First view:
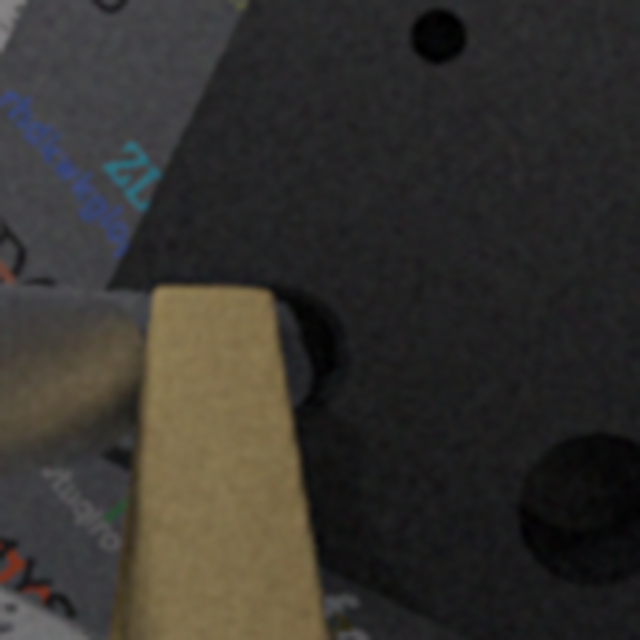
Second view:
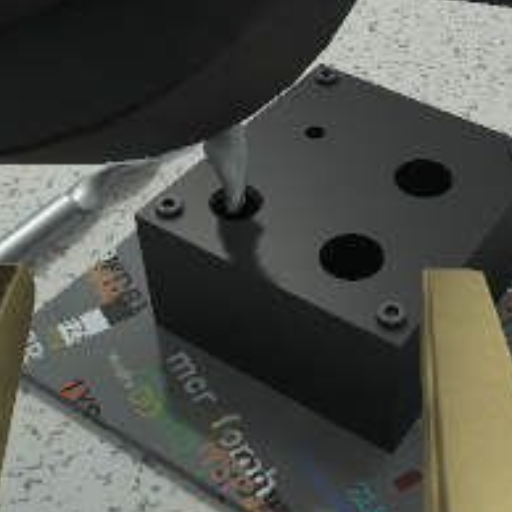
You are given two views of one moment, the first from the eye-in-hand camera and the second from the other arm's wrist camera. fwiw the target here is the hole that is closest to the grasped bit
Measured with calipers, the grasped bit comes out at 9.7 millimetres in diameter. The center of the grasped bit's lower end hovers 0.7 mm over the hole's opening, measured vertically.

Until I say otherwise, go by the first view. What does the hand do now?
Swing the grasped bit's tail end 6° right and 5° toward the bottom of the picture, pivoting on its leading end. Then slide it straight in.
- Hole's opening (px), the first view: (279, 354)
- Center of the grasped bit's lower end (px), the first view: (277, 355)
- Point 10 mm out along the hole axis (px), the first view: (267, 367)
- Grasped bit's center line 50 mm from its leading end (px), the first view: (113, 370)
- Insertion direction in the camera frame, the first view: [0.02, 0.00, 1.00]
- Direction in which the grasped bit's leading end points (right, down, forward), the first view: [0.13, 0.09, 0.99]
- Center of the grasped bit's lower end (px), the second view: (235, 200)
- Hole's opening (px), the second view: (236, 202)
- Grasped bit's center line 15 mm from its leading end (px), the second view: (225, 143)
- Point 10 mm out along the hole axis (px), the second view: (233, 168)
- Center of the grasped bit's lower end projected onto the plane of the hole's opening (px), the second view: (236, 202)
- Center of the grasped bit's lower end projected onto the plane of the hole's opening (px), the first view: (278, 354)

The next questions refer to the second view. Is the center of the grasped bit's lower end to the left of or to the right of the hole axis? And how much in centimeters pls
0.0 cm

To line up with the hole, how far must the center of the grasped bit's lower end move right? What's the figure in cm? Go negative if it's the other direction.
0.0
